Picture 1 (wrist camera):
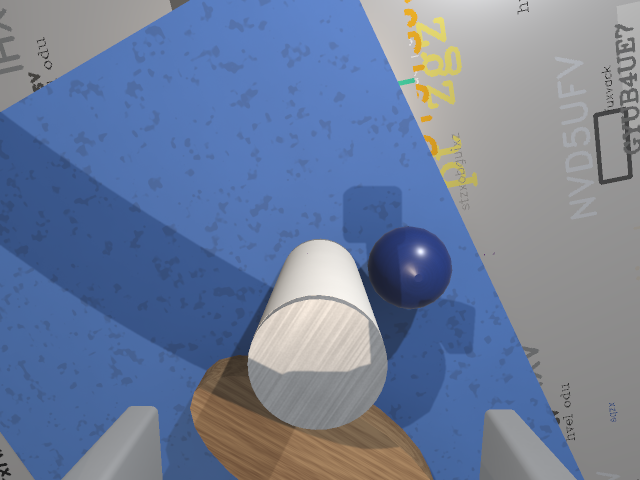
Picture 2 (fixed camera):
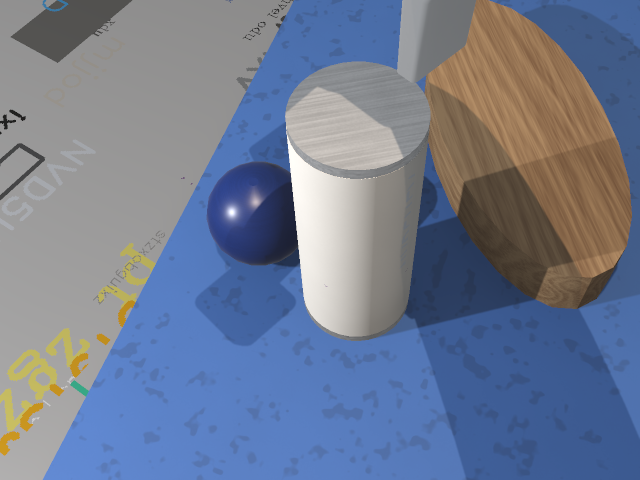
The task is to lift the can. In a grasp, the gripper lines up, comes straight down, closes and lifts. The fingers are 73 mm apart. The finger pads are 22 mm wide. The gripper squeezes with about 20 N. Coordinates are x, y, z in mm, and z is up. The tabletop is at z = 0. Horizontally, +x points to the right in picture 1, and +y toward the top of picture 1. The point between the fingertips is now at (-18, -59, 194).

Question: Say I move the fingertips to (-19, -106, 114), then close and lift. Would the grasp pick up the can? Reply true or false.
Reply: false

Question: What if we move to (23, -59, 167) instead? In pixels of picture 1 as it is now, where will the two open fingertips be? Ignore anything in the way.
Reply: (337, 387) and (586, 390)

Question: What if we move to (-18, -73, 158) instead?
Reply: (207, 410) and (434, 412)

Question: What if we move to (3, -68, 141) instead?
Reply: (279, 371) and (481, 373)

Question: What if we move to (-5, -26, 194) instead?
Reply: (209, 312) and (551, 314)

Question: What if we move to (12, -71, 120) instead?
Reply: (304, 352) and (481, 354)
